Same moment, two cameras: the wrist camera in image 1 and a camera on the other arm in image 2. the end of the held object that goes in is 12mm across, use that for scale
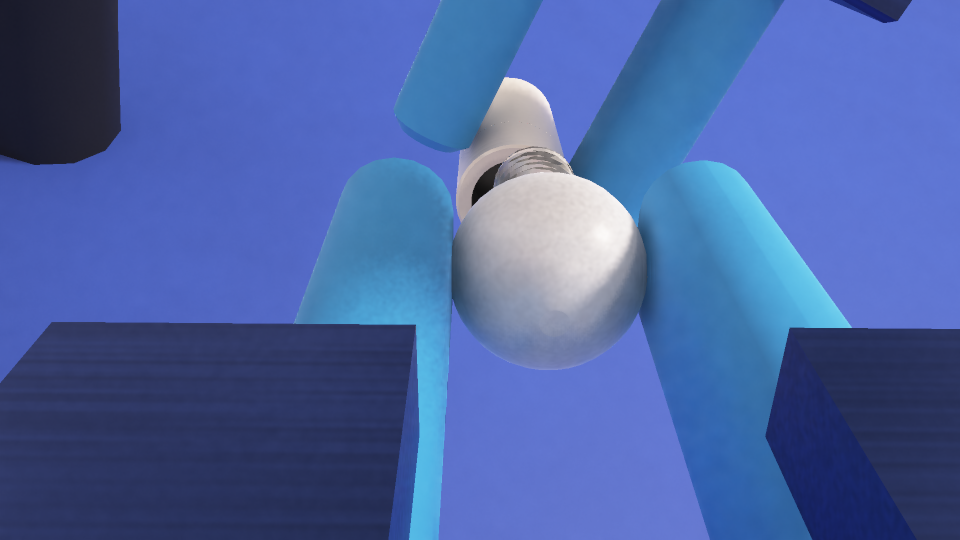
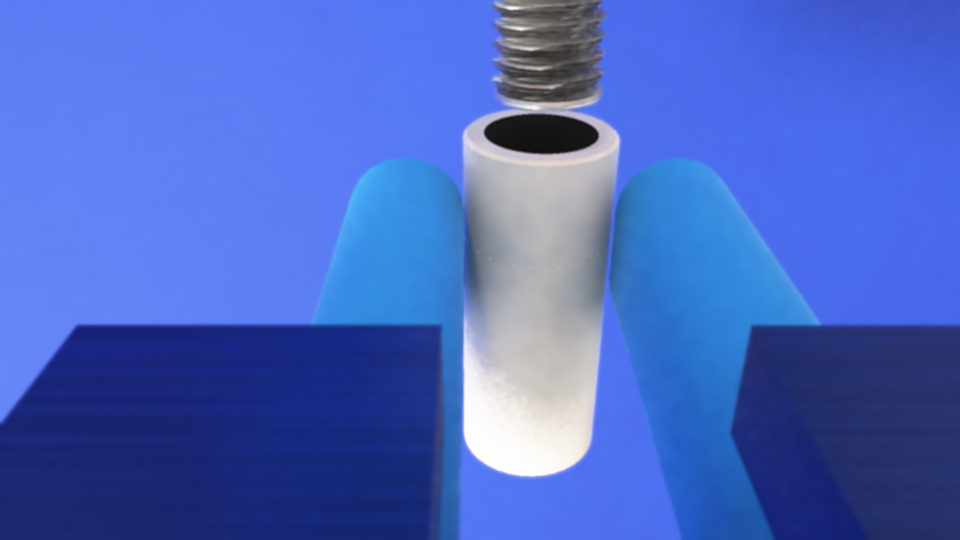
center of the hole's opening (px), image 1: (514, 202)
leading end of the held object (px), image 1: (534, 183)
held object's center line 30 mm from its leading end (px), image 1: (549, 287)
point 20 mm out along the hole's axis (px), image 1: (520, 256)
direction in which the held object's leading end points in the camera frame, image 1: [0.00, -0.48, 0.88]
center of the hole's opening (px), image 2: (541, 132)
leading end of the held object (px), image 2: (547, 97)
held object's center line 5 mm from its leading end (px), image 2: (548, 50)
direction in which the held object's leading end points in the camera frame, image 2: [0.02, 0.89, 0.45]
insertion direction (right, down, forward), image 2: [-0.01, 0.87, 0.50]
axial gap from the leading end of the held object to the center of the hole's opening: 6.1 mm
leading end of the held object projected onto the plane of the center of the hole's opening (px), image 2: (545, 151)
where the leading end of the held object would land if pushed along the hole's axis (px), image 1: (532, 170)

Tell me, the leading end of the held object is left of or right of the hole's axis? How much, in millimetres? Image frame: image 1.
right, 3.2 mm

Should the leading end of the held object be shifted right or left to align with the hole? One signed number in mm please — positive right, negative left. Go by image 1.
-3.2

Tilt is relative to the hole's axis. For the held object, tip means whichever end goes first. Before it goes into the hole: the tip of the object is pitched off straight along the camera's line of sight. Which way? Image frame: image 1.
Toward the lens

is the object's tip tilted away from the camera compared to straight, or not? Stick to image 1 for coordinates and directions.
no

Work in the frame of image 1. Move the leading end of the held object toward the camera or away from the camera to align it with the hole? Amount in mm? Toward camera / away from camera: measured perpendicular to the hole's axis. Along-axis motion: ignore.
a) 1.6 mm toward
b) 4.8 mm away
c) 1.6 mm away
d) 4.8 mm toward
b

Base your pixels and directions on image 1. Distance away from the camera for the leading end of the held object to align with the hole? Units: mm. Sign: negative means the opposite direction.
4.8

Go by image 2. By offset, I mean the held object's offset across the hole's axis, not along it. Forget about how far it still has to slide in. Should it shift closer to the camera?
No

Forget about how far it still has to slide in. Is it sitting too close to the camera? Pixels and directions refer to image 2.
Yes
